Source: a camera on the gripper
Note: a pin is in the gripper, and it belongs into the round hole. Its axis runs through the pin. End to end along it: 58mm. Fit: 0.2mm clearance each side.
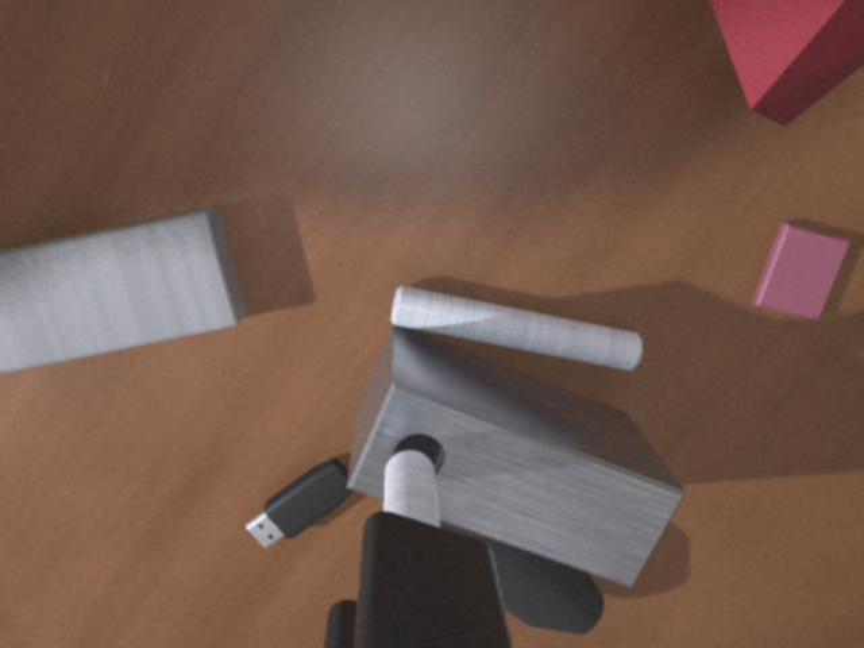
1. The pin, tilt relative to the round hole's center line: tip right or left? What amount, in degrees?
0°

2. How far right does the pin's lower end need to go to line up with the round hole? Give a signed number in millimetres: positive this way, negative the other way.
1.8

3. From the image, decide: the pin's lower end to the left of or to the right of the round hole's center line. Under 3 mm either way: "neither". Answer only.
neither

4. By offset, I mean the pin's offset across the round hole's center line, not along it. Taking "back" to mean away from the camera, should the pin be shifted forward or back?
forward
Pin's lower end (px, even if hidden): (409, 470)
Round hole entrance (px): (418, 457)
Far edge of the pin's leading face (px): (410, 488)
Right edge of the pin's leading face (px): (429, 469)
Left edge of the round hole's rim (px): (394, 459)
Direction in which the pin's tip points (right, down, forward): [-0.05, -0.28, 0.96]
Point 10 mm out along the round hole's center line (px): (420, 483)
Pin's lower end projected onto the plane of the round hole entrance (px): (409, 463)
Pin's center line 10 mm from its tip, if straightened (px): (410, 497)
